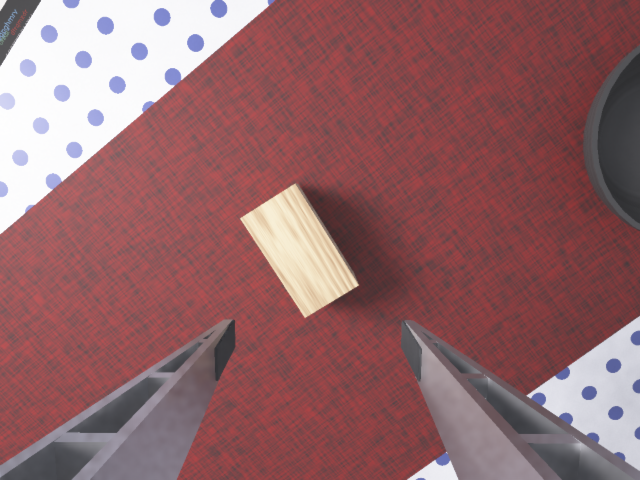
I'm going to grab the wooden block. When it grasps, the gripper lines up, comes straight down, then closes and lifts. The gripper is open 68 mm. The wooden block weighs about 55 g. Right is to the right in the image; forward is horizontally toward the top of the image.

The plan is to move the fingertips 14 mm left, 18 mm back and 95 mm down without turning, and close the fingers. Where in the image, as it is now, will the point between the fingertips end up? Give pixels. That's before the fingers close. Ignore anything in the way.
[296, 306]

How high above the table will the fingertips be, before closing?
15 mm

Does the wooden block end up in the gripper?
No.

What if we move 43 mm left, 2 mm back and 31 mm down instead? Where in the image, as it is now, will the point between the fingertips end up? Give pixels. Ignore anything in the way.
[230, 313]

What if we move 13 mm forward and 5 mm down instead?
[318, 298]

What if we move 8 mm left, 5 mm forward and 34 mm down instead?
[301, 299]

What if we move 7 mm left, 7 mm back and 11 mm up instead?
[299, 361]
